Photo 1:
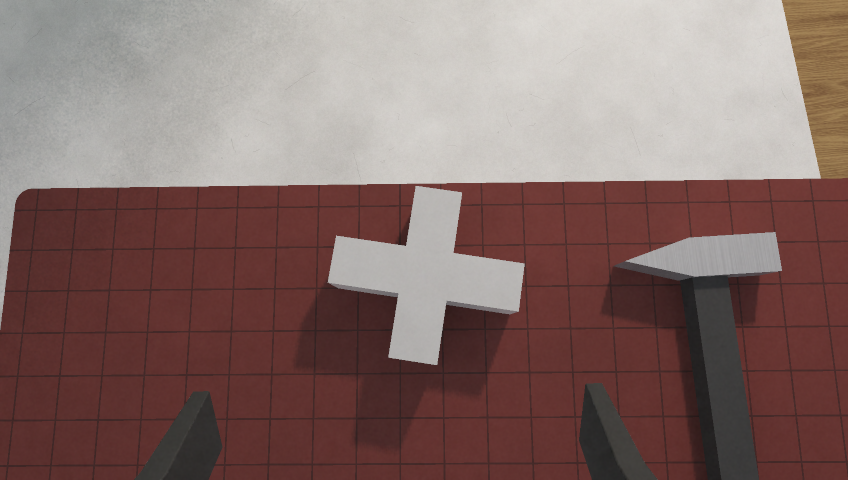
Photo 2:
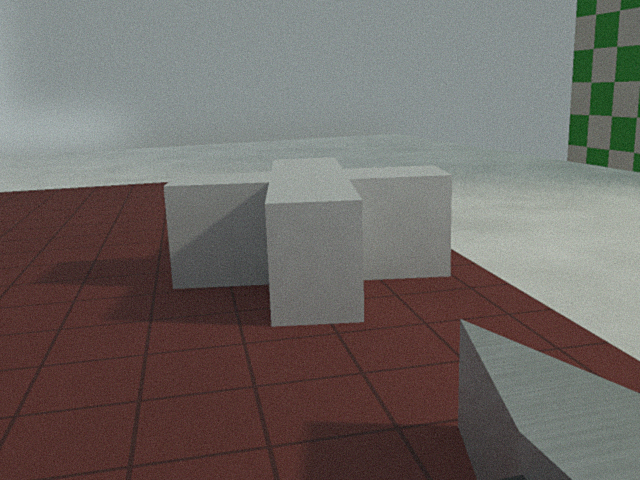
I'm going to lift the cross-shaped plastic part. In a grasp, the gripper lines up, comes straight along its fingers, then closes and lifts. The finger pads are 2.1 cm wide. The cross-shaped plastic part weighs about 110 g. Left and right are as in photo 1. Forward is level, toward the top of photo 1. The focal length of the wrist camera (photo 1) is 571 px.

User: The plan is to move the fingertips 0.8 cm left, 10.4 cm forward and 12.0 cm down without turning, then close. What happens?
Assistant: It's held firmly, and lifts cleanly.

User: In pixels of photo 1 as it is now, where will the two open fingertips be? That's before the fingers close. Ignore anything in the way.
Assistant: (299, 182) and (498, 177)

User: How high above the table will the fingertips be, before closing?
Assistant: 2.6 cm
